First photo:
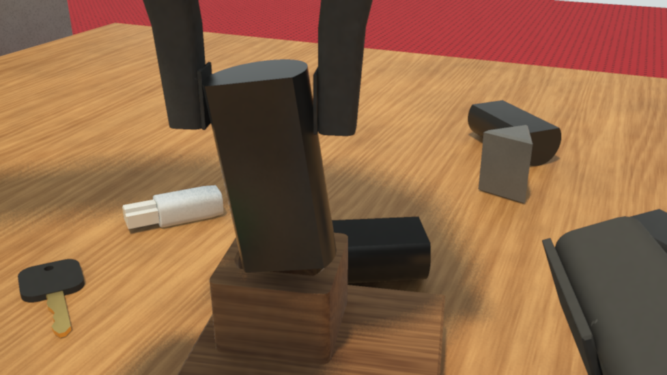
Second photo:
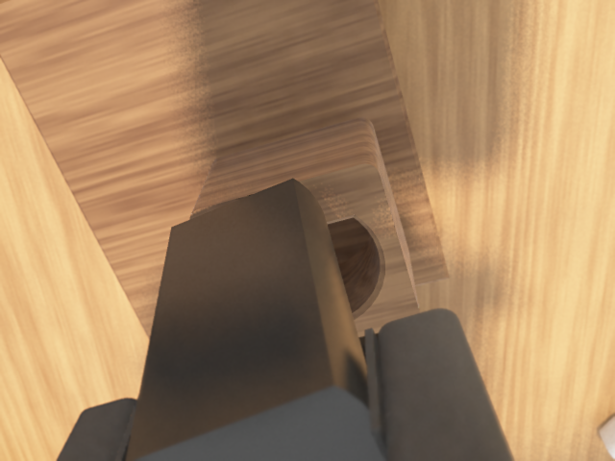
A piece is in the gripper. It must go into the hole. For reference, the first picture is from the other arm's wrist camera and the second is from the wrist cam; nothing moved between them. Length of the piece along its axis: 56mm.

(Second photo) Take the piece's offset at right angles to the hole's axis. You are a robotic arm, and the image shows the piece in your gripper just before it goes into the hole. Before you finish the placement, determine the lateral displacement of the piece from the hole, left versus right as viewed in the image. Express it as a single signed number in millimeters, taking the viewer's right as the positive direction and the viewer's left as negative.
-11.6 mm
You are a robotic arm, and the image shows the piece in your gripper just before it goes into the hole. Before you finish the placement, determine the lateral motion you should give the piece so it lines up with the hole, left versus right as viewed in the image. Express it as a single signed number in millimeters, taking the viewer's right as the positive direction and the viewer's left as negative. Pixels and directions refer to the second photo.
+11.6 mm
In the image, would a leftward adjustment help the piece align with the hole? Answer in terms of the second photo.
No
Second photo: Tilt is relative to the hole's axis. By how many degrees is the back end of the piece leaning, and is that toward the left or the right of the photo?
7°, toward the right.
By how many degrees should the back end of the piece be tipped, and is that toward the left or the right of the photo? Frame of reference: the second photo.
7°, toward the left.
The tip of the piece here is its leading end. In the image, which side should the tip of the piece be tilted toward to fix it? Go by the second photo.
Right
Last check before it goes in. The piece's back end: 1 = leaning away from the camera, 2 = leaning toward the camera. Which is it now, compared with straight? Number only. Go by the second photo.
2
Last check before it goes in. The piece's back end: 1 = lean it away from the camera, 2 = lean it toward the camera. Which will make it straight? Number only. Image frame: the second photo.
1
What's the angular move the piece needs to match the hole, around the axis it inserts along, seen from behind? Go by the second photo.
4 degrees clockwise
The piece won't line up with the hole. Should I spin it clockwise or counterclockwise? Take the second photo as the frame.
Spin it 4° clockwise.
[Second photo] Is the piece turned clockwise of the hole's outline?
No.
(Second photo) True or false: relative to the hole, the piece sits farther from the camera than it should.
False
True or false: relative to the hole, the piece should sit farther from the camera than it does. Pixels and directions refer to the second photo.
True
